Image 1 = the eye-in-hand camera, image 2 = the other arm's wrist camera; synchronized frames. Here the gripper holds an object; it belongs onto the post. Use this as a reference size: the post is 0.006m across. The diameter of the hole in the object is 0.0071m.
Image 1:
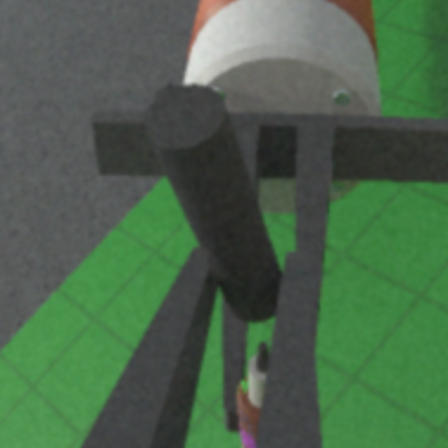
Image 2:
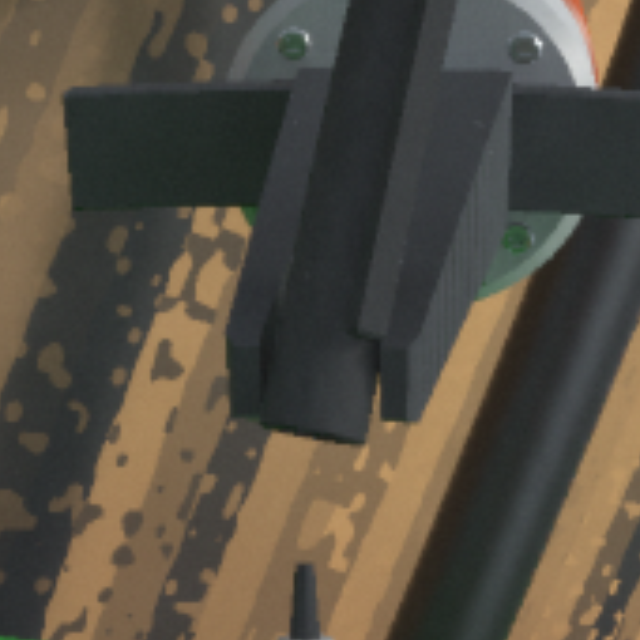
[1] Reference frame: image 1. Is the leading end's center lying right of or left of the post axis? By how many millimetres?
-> 0.6 mm left
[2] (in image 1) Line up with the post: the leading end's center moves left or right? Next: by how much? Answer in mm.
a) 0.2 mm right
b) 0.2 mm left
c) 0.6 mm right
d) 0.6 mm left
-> c
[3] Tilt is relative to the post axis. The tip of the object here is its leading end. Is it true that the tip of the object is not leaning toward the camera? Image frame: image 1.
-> Yes
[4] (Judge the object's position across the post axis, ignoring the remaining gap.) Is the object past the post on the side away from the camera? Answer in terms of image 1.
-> Yes
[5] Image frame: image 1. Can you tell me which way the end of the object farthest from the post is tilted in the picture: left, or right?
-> Left
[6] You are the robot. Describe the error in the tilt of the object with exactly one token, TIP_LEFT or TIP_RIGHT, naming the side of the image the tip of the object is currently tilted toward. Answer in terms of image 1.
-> TIP_RIGHT
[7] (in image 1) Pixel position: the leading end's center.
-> [257, 296]
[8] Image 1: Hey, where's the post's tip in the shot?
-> [263, 346]
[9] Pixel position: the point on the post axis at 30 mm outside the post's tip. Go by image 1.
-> [259, 239]
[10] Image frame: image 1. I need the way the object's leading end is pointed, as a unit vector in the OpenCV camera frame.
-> [0.10, 0.52, 0.85]
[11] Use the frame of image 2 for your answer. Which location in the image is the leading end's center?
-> [311, 436]
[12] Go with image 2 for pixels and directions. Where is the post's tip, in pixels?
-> [304, 563]
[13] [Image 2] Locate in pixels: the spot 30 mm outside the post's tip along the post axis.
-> [308, 244]
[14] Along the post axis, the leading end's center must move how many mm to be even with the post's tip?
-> 12.0 mm
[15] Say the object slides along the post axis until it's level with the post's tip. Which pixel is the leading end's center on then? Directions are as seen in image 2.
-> [310, 566]
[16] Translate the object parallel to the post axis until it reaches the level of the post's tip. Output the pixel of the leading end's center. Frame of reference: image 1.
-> [258, 334]
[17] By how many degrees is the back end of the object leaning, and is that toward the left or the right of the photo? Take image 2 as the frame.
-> 10°, toward the right.
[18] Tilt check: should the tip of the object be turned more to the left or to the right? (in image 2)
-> right
